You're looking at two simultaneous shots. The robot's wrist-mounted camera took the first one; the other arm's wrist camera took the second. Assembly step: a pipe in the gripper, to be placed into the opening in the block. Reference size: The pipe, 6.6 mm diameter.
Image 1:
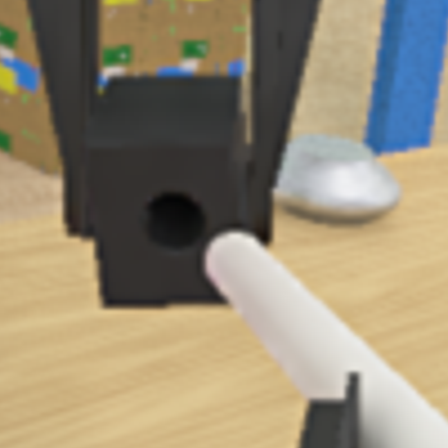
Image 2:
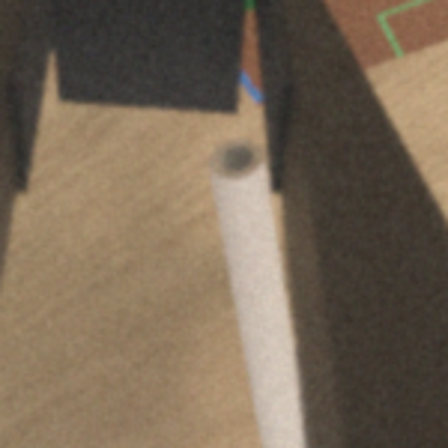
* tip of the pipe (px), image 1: [235, 262]
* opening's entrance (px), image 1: [174, 222]
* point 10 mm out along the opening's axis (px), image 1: [169, 247]
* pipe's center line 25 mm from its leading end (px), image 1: [270, 299]
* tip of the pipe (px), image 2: [236, 158]
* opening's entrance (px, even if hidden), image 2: [170, 37]
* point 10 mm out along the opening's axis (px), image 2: [169, 96]
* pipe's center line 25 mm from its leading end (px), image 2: [260, 297]
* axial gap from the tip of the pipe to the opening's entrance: 19 mm
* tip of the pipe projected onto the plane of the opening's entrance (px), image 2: [244, 50]
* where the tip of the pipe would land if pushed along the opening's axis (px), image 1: [240, 211]
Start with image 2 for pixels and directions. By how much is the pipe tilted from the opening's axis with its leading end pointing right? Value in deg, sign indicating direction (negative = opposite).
-10
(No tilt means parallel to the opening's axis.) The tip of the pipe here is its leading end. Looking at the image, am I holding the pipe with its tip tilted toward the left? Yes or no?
Yes
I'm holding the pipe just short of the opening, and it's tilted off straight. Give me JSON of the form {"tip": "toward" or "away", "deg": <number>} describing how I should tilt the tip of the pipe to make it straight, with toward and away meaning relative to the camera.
{"tip": "toward", "deg": 10}
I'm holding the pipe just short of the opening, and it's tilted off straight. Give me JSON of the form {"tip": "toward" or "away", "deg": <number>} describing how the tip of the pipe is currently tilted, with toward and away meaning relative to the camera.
{"tip": "away", "deg": 10}
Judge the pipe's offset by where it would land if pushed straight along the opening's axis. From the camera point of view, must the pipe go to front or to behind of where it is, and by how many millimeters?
To behind, 2 mm
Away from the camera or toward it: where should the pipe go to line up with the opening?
Away from it
